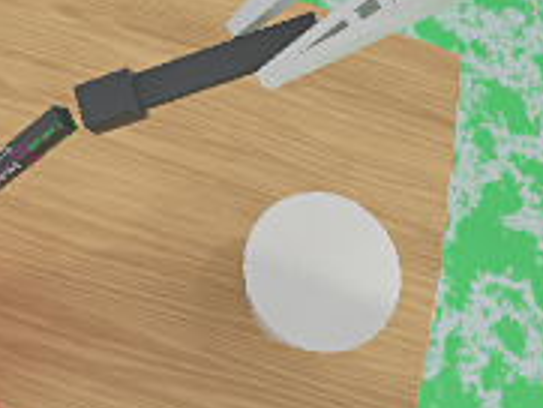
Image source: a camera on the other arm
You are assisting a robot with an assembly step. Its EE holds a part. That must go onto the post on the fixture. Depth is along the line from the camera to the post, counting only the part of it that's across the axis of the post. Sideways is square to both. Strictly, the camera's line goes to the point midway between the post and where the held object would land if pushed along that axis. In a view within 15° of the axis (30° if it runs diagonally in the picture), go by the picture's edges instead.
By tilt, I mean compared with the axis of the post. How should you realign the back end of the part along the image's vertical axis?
Tilt it up
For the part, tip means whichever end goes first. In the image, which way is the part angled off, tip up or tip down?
Tip up
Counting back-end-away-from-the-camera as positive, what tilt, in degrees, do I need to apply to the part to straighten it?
-11 degrees
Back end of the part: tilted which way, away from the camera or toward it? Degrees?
Away from the camera, 11°
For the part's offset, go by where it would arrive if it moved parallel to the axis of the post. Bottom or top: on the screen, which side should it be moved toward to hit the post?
top
